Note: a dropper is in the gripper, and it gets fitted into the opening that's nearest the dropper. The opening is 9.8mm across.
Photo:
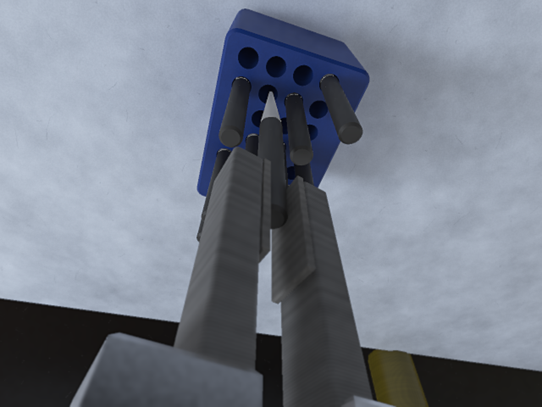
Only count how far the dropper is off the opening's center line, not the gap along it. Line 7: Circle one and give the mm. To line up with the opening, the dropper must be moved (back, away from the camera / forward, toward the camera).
Back, away from the camera, 3.0 mm
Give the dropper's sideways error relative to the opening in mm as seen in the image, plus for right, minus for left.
+1.4 mm
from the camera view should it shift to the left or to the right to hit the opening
to the left
